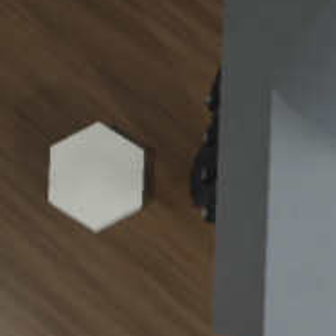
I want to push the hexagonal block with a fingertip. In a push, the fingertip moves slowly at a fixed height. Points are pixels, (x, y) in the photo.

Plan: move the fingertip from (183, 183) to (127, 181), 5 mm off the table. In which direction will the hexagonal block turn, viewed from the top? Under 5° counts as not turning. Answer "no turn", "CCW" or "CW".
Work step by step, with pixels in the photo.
In the photo, it goes mostly left.
The center of mass is at (96, 178).
The push's line passes through the center of mass.
Pushing left, through the center of mass, slides it with almost no turn.
Answer: no turn
